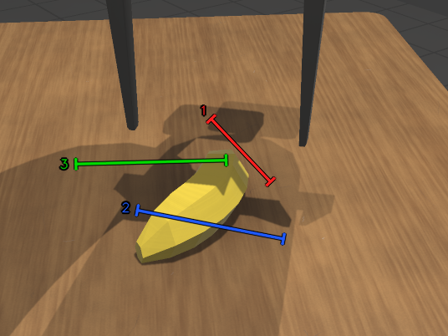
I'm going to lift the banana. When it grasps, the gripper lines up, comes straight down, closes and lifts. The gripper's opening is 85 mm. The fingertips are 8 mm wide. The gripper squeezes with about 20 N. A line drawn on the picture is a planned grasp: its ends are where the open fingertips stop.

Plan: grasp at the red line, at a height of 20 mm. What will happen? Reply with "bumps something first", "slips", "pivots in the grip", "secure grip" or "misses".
misses
